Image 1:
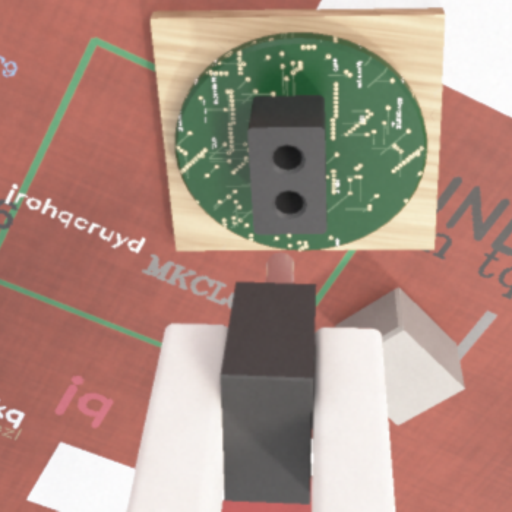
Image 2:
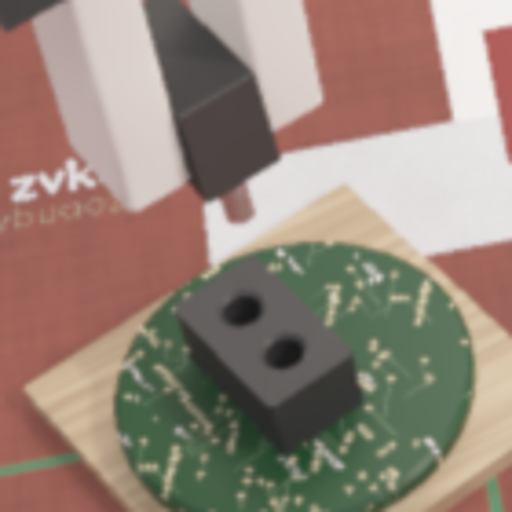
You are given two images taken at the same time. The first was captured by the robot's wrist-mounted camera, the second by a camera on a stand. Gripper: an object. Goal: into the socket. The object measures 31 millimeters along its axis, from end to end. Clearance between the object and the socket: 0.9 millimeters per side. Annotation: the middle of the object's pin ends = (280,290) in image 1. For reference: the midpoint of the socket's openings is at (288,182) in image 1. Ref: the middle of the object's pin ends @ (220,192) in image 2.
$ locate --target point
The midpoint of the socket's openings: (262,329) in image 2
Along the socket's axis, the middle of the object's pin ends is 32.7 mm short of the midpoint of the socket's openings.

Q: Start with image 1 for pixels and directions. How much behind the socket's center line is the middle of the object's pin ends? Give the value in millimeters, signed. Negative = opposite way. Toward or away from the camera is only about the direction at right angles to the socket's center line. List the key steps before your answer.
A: Image 1: tip at (280,290), socket at (288,182)
Image 2: tip at (220,192), socket at (262,329)
Let g be the gap along the axis, d the offset away from image 1's camera, and s the offset to the right in image 1
s ≈ -0.1 mm
In image 1 it looks 18.9 mm out along the axis: 0.6 g + 0.8 d = 18.9
In image 2 it looks 21.9 mm out along the axis: 0.65 g - 0.73 d + 0.23 s = 21.9
Solving: g = 32.7 mm, d = -0.9 mm
Final answer: -0.9
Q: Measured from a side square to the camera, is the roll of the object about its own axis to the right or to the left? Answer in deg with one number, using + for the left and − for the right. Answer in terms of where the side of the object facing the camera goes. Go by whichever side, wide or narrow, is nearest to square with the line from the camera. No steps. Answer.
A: 4
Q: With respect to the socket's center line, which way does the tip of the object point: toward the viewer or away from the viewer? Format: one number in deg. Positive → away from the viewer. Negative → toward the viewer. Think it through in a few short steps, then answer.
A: Tip at (280,290)
30 mm back along its center line: (267,437)
If it were straight, that would be at (270,443)
The difference has a component of 5.5 px toward the viewer
At about 4.75 px/mm, that's 5.5 / 4.75 = 1.2 mm
Its back end leans asin(1.2 / 30) = 2° that way, so its tip points away from the viewer
Final answer: 2
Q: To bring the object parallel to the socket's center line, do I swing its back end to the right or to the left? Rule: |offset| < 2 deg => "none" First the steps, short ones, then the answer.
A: Tip at (280,290)
30 mm back along its center line: (267,437)
If it were straight, that would be at (270,443)
The difference has a component of 3.3 px to the left
At about 6.85 px/mm, that's 3.3 / 6.85 = 0.5 mm
Its back end leans asin(0.5 / 30) = 1° that way, so its tip points to the right
Final answer: none
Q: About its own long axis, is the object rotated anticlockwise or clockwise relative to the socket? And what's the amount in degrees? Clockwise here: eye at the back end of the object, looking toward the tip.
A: Clockwise, 2 deg
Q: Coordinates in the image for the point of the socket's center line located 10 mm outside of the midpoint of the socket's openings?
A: (286,212)
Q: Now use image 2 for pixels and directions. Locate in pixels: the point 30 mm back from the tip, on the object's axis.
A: (174,55)
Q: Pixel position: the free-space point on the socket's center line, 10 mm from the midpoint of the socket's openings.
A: (251,290)
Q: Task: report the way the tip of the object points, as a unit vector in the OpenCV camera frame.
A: [0.10, 0.68, 0.73]
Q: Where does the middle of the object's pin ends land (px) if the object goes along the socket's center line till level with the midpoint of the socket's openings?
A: (258,325)
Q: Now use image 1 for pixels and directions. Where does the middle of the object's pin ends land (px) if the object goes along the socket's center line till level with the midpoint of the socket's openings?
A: (288,178)
